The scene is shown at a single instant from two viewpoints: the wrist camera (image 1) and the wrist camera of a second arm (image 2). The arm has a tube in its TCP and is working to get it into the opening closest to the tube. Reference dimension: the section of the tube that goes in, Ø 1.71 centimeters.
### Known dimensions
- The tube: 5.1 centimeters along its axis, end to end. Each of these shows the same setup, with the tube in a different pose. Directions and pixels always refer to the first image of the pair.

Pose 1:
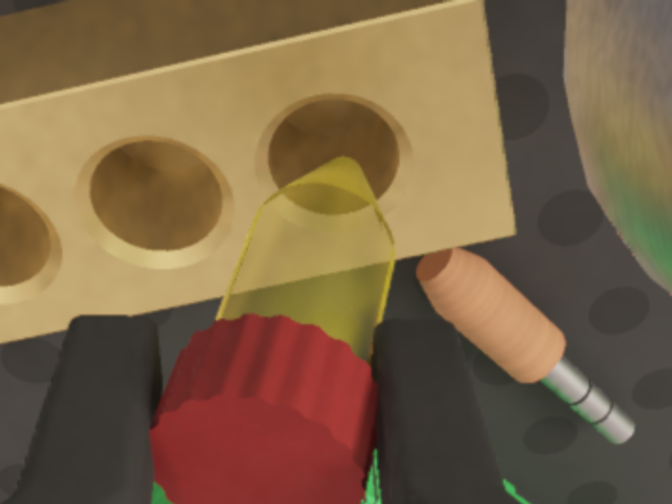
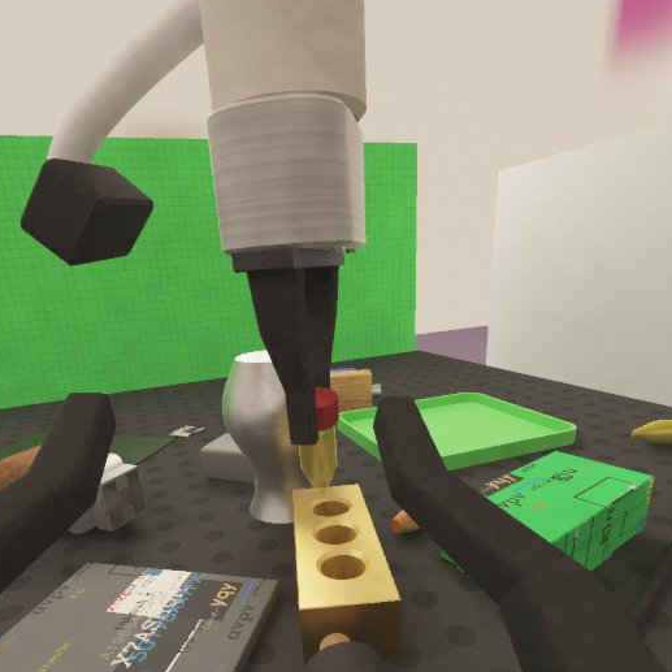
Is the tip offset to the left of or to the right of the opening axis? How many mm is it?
Right, 1.3 mm
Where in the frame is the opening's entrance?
(334, 166)
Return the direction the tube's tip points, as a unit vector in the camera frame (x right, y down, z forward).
[0.13, -0.74, 0.66]

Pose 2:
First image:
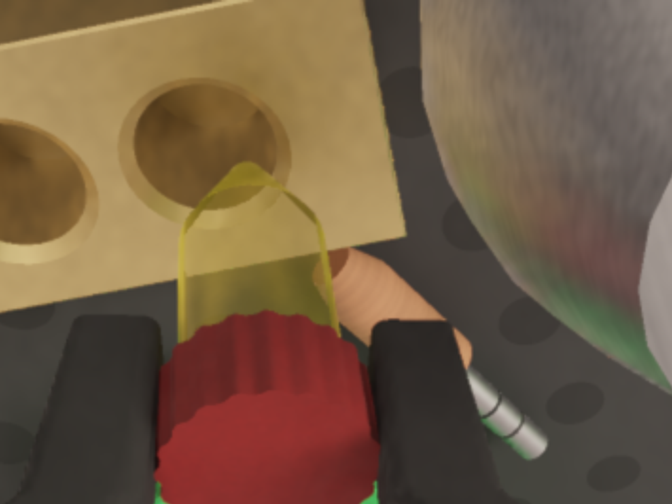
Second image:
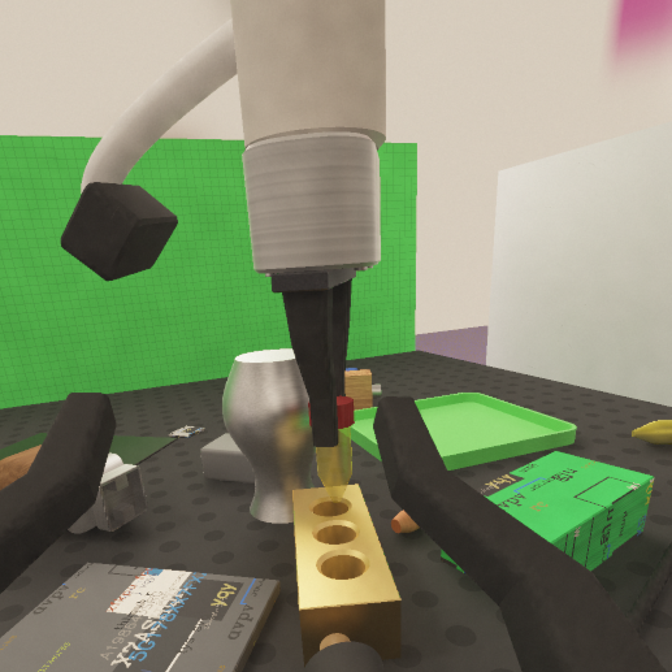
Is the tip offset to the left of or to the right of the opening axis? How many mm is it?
Right, 5.2 mm
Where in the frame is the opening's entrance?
(205, 157)
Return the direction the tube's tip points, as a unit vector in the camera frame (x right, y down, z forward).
[-0.15, -0.72, 0.68]
